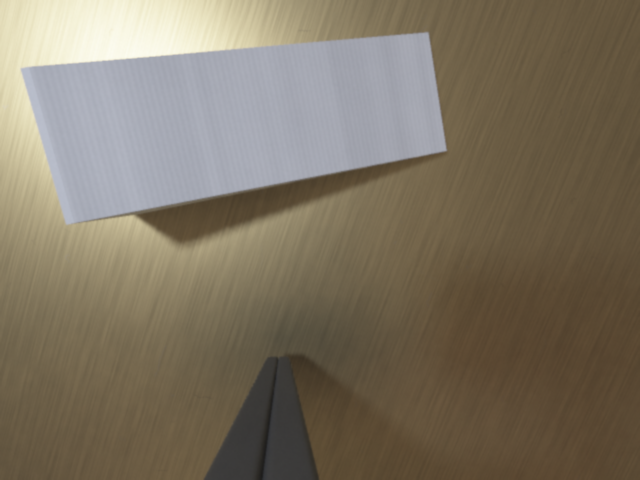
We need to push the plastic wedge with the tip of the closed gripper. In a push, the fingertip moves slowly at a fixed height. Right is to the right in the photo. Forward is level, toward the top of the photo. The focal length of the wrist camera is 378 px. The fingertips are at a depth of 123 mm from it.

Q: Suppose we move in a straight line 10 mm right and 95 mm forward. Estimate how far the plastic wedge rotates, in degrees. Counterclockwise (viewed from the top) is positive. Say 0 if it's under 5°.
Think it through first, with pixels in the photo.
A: The push goes from (278, 361) to (309, 52).
In the photo, it goes mostly up.
The center of mass is at (223, 131).
The push's line passes right of the center of mass.
Pushing up, right of the center of mass, turns it counterclockwise.
Answer: 41

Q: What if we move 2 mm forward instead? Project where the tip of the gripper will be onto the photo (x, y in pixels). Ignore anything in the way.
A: (278, 354)
